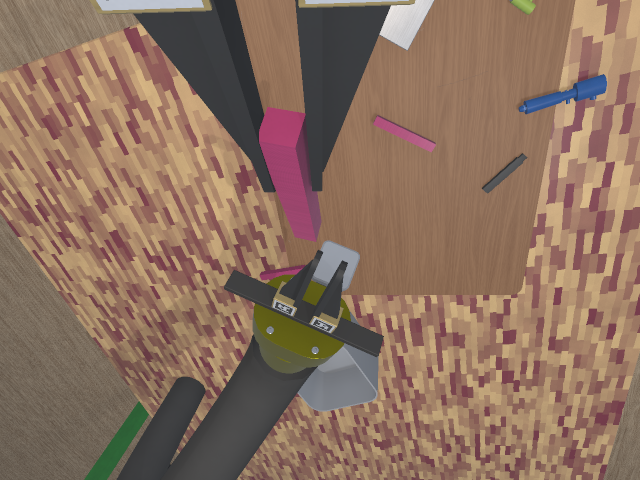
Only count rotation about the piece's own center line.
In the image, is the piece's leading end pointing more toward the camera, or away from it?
away
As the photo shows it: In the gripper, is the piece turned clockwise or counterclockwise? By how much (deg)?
clockwise, 15 degrees
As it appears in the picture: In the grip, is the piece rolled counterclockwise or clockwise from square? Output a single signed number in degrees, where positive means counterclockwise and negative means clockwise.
-15
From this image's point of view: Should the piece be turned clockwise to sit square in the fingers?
no
